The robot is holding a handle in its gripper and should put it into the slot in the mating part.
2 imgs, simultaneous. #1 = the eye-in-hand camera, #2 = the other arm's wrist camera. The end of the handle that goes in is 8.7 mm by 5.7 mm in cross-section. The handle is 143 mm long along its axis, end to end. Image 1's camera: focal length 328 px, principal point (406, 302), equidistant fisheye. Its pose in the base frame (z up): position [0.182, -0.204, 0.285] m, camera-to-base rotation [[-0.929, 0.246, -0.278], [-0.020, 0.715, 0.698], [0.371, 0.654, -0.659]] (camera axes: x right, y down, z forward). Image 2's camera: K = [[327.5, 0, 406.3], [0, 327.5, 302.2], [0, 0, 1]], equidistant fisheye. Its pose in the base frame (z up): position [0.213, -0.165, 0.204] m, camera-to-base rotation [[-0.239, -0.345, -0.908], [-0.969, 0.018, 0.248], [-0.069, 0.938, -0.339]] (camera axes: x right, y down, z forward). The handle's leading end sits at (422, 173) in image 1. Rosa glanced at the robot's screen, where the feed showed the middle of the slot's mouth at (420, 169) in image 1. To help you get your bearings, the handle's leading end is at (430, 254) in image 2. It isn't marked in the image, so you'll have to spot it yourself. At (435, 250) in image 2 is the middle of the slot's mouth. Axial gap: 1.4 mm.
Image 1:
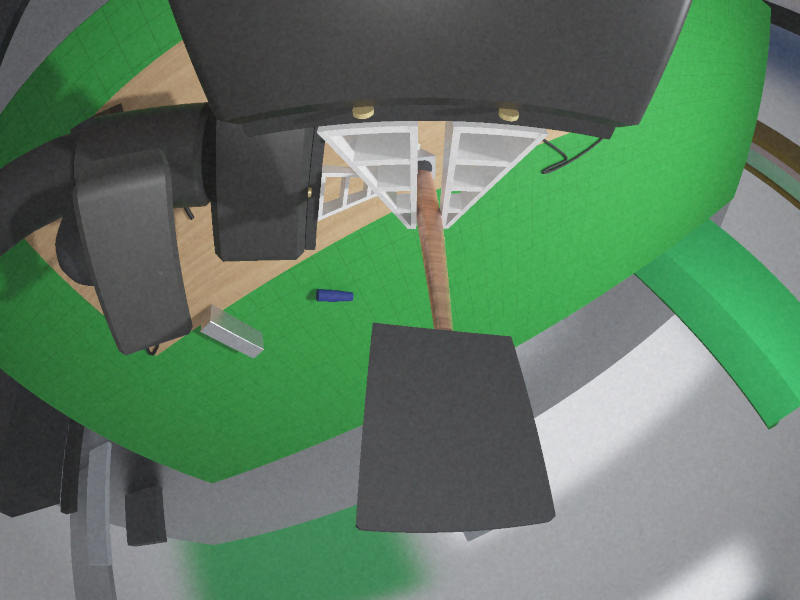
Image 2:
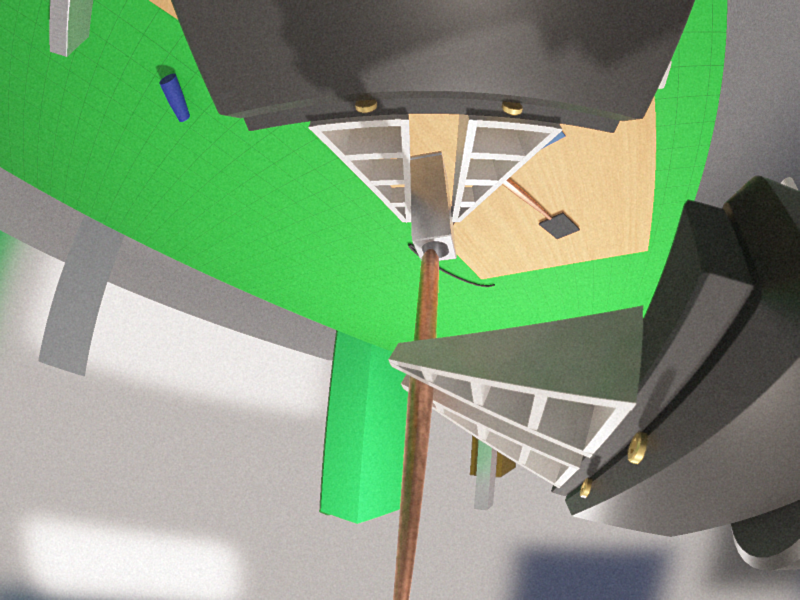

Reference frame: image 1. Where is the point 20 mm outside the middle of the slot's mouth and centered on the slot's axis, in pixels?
(440, 181)
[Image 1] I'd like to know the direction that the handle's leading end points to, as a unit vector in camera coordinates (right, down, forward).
[0.00, -0.65, 0.76]
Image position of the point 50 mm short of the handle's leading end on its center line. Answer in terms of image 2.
(420, 394)
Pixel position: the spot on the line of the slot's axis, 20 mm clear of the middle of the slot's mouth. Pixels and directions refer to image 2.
(439, 307)
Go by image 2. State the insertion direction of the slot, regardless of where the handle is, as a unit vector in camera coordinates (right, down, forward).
[-0.02, -0.93, 0.36]
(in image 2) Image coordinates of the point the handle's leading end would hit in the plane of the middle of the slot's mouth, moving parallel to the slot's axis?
(430, 251)
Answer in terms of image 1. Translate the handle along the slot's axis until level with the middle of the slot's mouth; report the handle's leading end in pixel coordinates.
(421, 172)
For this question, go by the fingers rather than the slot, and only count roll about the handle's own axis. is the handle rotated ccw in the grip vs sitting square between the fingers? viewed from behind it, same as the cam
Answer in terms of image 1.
no
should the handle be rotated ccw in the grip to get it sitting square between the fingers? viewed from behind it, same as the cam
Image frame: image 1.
yes
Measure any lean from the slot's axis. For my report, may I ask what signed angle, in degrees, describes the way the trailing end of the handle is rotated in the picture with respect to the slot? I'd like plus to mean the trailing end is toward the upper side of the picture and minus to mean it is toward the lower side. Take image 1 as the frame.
-2°
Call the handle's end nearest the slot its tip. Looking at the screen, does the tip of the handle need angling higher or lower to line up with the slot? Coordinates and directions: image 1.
Lower
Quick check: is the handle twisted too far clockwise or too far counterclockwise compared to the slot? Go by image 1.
clockwise
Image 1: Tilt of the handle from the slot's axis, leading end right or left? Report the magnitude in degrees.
Right, 22°
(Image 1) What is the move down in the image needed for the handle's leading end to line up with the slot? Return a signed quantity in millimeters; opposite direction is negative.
-2
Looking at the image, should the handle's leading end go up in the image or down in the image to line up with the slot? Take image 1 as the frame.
Up
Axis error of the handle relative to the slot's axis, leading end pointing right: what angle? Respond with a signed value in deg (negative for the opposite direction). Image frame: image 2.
4
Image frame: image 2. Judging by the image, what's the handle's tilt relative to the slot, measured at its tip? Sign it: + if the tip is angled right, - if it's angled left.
4°
